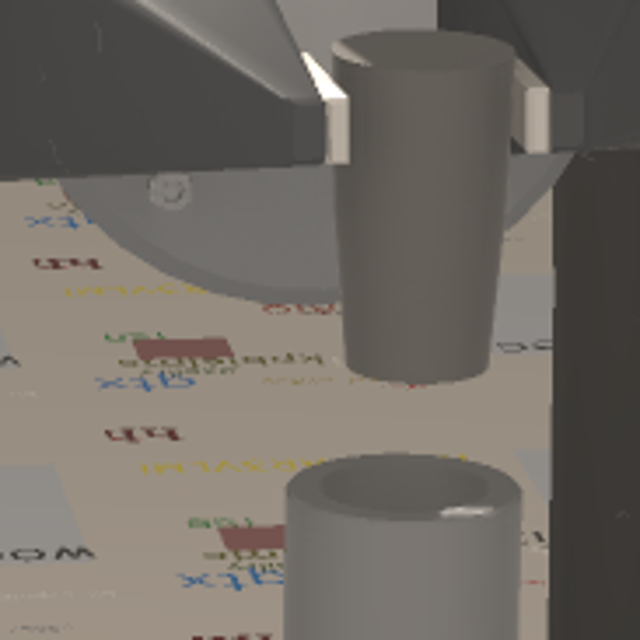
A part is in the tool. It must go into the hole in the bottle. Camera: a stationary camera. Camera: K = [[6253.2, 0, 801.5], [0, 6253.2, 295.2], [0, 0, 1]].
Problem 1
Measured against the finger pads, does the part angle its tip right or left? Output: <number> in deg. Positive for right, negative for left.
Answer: -1.3
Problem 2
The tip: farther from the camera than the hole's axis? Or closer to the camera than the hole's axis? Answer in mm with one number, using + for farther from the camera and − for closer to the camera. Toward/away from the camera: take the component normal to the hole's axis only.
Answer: -6
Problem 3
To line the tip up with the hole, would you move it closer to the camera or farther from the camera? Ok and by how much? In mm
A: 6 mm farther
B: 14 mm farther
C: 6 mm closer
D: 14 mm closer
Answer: A
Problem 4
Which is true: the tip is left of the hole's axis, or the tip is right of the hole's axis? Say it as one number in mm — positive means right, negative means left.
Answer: 1
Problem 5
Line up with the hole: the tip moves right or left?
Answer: left
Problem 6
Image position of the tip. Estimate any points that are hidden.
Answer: [417, 364]
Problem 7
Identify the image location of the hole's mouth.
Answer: [404, 486]
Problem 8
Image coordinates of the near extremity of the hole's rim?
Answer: [403, 512]
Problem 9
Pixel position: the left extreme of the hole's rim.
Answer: [318, 485]
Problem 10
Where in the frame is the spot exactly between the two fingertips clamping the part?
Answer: [439, 126]
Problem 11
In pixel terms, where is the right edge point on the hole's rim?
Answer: [490, 488]
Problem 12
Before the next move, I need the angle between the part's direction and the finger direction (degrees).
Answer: 90.9
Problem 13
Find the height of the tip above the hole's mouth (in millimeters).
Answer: 15
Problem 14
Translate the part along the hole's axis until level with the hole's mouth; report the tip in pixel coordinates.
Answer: [414, 502]
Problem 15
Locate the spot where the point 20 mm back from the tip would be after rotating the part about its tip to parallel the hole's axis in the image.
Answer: [420, 174]
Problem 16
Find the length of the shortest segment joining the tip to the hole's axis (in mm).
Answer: 6
